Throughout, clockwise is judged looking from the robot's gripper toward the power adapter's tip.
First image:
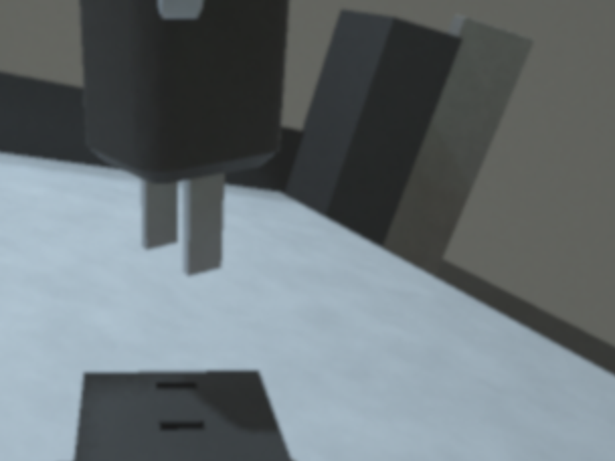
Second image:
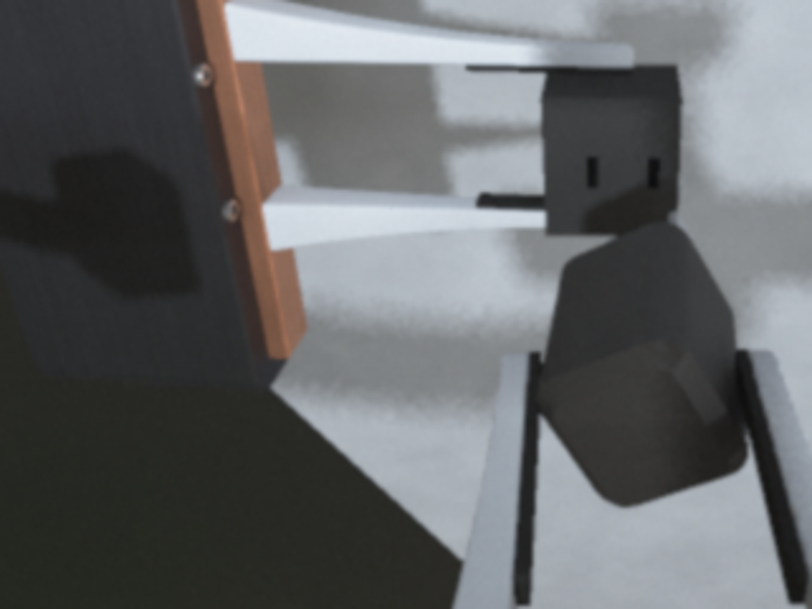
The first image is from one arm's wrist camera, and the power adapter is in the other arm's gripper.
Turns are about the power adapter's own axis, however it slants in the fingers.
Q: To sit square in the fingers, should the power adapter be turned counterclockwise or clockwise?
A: Clockwise
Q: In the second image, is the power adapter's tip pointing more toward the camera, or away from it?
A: Away
